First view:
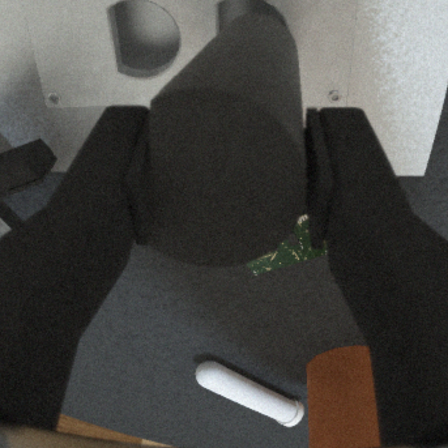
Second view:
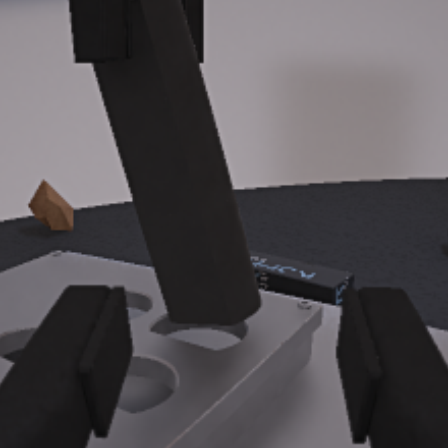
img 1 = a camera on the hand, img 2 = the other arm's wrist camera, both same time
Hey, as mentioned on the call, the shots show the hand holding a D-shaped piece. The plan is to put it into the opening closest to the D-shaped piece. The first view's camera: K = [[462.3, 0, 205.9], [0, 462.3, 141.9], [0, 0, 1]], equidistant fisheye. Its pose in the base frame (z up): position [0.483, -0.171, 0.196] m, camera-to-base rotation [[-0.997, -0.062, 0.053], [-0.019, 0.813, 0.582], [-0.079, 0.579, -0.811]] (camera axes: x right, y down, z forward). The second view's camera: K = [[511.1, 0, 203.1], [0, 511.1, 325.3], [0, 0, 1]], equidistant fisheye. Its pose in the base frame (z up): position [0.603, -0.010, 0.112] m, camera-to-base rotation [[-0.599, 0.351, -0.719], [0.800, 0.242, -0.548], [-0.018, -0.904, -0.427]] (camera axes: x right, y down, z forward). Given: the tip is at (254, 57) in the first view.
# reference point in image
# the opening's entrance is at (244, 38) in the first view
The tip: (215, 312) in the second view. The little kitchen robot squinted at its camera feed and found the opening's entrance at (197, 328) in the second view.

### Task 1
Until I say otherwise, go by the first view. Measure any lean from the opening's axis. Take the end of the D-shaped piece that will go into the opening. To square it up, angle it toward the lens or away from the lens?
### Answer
Toward the lens
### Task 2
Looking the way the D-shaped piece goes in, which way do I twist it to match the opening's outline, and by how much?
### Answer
Counterclockwise, 4°
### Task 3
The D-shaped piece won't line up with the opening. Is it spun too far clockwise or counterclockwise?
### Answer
It's spun 4° too far clockwise.
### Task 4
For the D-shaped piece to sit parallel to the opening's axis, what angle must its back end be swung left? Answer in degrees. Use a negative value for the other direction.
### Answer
-5
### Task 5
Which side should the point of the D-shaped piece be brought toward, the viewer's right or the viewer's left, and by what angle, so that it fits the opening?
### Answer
The viewer's left, 5°
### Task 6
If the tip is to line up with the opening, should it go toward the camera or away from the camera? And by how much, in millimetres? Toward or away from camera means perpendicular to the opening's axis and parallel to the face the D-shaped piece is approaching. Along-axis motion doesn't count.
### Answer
toward, 4.8 mm
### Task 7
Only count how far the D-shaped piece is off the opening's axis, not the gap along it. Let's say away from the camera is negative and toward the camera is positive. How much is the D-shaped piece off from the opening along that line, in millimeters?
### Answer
-4.8 mm
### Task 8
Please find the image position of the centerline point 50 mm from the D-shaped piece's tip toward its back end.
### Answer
(240, 94)
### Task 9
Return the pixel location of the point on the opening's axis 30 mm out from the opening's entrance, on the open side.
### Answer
(243, 76)
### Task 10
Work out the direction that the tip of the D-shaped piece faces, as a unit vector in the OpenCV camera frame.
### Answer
[0.17, -0.37, 0.91]
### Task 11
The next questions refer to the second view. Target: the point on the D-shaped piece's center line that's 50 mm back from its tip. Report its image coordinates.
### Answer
(174, 165)
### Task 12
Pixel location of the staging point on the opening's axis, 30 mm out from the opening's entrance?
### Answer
(195, 241)
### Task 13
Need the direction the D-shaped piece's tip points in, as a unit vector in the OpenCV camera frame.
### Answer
[0.26, 0.90, 0.36]
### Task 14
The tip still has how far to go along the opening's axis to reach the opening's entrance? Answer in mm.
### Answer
5.5 mm
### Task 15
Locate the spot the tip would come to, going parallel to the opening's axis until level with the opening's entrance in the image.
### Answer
(216, 327)
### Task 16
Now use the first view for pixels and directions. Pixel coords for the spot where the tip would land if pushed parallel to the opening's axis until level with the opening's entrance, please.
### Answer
(254, 50)
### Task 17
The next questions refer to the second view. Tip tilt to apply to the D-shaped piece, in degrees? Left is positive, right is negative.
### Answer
+14°
